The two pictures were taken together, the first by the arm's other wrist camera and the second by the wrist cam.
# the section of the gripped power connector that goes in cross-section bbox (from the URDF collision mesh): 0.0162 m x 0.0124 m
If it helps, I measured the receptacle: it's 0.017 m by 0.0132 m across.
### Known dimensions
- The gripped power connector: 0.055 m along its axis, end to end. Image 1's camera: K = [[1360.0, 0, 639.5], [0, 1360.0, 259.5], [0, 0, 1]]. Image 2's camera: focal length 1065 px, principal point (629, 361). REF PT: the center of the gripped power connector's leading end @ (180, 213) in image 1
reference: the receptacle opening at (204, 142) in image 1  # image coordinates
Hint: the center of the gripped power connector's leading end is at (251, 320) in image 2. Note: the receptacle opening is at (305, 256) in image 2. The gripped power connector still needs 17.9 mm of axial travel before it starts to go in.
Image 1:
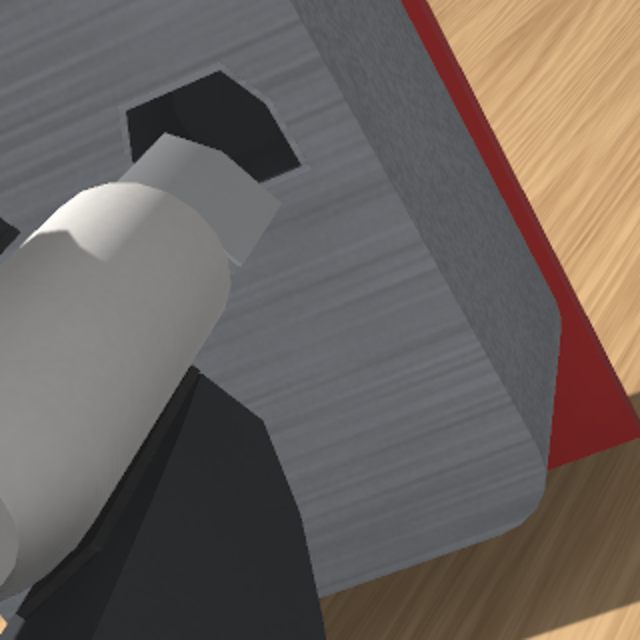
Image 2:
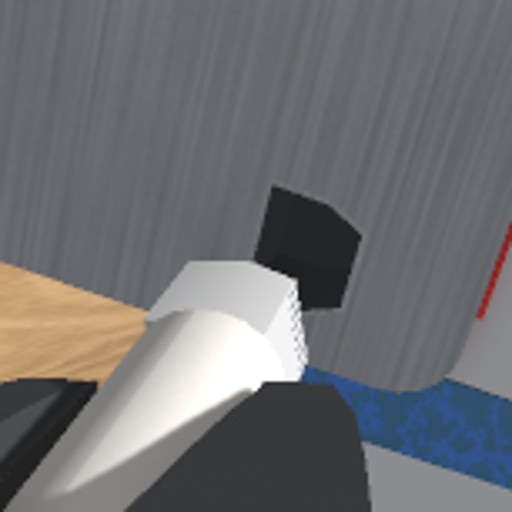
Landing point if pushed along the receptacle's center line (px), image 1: (229, 145)
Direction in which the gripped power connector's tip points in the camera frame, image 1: [-0.01, -0.40, 0.92]
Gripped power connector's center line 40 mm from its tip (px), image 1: (13, 420)
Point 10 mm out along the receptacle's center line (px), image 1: (177, 179)
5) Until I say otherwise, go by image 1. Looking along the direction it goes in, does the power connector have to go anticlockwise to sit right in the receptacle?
No
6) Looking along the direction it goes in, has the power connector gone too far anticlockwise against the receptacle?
Yes
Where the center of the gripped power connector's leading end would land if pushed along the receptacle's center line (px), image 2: (292, 267)
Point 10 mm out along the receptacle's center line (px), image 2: (284, 283)
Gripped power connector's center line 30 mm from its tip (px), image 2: (169, 456)
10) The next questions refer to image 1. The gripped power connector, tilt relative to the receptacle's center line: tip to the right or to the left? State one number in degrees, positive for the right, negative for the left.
-1
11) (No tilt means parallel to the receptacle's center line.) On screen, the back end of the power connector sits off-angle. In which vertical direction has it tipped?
Up
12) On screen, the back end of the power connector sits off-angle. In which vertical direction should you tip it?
Down
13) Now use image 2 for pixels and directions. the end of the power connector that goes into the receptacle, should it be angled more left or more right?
right
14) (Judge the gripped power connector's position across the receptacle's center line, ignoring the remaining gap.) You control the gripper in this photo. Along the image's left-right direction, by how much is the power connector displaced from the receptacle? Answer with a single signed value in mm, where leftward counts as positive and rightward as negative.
+2.0 mm
